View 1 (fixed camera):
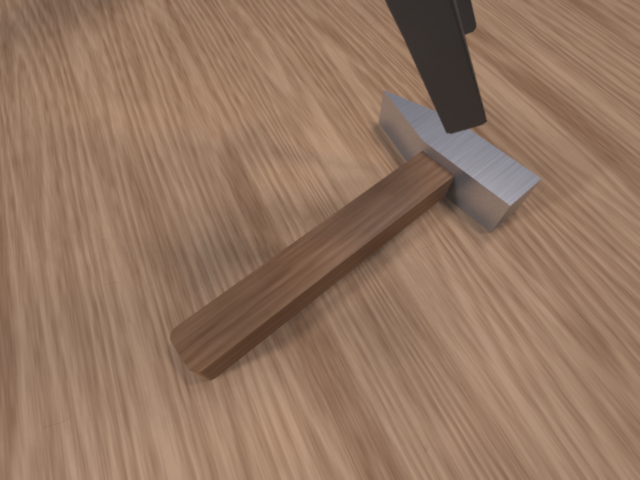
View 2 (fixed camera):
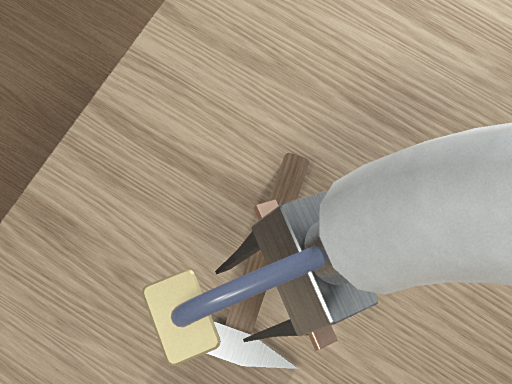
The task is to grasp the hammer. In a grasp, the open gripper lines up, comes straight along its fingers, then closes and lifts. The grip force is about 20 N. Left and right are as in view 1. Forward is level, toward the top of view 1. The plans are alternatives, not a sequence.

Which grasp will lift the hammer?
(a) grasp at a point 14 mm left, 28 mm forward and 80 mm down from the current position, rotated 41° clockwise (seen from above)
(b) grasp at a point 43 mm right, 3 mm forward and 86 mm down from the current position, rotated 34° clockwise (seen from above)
(b)

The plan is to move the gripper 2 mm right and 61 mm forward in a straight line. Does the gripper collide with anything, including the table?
No

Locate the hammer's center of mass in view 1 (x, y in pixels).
(444, 170)
